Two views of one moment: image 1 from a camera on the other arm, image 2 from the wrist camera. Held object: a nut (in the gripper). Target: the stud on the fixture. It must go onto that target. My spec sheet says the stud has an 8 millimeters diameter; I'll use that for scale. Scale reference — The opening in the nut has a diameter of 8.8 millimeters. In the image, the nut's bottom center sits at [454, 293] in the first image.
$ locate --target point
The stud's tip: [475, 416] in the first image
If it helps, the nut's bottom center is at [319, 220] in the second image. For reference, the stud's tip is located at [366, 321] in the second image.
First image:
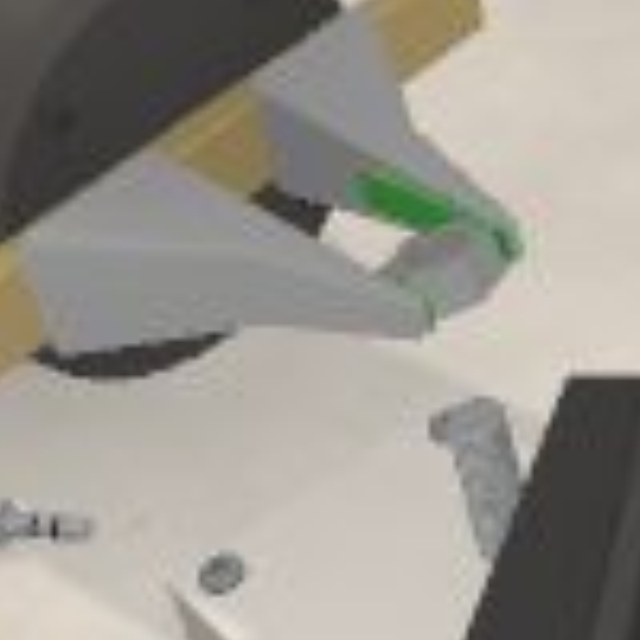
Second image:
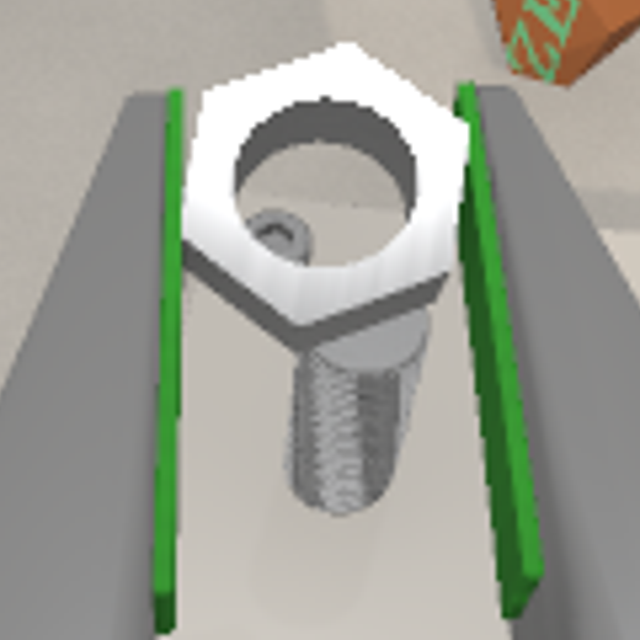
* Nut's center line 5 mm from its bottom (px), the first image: [439, 260]
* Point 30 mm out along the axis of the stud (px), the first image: [427, 235]
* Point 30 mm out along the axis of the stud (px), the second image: [415, 11]
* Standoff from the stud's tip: 16.6 mm
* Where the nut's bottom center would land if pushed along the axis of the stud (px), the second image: [302, 364]
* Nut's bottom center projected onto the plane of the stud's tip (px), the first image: [479, 391]

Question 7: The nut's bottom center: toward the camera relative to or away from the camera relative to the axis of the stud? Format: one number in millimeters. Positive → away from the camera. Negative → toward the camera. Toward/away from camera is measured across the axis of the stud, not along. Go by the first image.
4.7

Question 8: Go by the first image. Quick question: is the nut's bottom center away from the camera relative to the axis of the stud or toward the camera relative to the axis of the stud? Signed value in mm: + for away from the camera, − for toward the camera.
4.7

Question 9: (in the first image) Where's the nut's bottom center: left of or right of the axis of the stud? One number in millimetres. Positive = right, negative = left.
1.4

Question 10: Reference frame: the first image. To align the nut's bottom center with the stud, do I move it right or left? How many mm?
Left, 1.4 mm

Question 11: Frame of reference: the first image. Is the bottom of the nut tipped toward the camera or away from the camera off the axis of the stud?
Toward

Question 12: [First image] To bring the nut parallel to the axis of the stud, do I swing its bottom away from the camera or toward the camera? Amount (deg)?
Away, 14 deg

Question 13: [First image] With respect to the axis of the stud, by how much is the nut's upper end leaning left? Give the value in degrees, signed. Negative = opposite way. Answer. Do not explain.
8

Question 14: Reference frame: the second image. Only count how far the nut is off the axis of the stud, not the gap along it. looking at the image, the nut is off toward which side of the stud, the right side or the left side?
the left side

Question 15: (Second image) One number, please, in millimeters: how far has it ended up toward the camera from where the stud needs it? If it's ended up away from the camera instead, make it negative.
+3.6 mm

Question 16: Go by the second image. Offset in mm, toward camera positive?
3.6 mm
